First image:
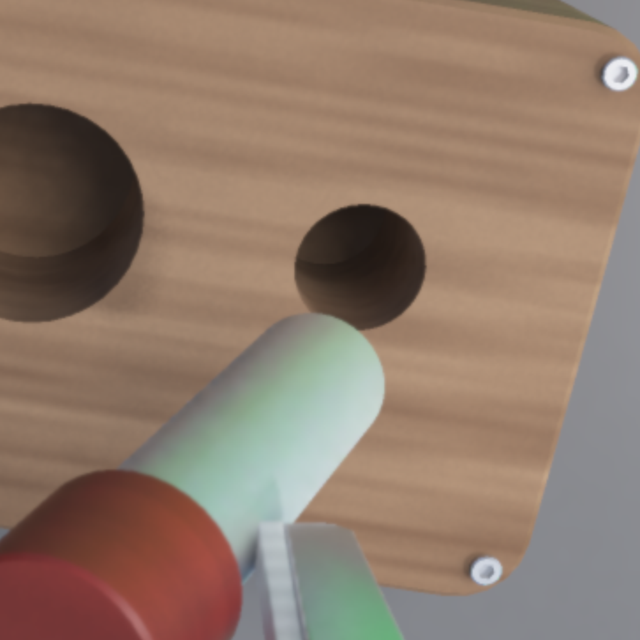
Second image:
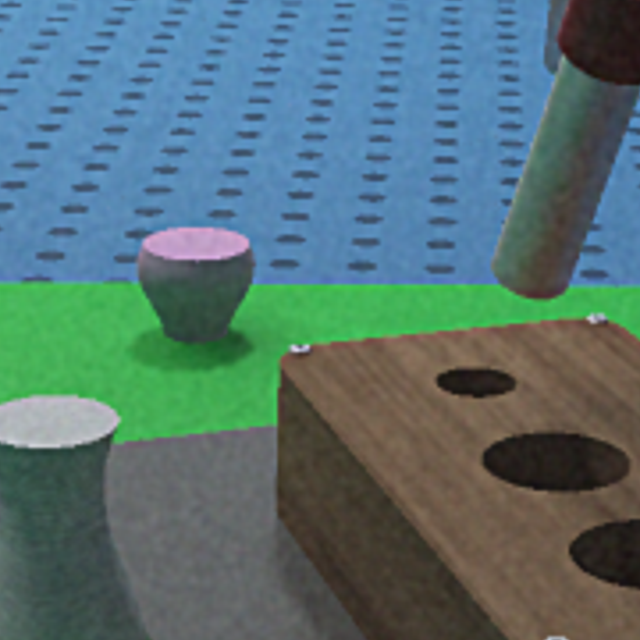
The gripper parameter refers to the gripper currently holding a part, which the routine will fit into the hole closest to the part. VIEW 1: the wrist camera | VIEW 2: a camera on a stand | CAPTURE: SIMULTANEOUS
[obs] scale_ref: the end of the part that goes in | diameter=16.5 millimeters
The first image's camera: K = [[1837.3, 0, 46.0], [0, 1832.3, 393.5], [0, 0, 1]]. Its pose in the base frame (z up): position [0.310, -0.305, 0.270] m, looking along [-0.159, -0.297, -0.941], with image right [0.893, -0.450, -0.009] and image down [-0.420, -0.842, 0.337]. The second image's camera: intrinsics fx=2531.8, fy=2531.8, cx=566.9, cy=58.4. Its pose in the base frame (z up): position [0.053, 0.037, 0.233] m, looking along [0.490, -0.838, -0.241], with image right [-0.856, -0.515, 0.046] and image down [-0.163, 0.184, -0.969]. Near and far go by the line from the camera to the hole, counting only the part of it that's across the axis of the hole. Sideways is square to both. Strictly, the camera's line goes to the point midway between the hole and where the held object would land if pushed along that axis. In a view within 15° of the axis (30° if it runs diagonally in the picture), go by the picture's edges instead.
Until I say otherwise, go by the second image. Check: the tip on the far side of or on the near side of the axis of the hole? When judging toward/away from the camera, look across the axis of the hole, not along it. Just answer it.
Near side

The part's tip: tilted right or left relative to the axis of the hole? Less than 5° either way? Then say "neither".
Left

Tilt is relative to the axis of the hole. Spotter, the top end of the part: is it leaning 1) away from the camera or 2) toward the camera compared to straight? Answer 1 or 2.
2

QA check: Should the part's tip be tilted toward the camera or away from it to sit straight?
The tip should be tilted 20° toward the camera.
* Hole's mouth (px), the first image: (360, 268)
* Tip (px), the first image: (315, 380)
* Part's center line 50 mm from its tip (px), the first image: (159, 548)
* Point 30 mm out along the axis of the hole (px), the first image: (400, 339)
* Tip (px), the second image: (530, 273)
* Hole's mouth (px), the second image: (476, 382)
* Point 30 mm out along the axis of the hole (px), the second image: (481, 244)
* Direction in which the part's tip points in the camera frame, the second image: [-0.28, 0.79, 0.54]
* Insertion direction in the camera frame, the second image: [-0.05, 0.97, 0.24]
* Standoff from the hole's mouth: 25.6 mm
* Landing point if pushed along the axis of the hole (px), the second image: (524, 391)
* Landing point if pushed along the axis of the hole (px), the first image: (290, 315)
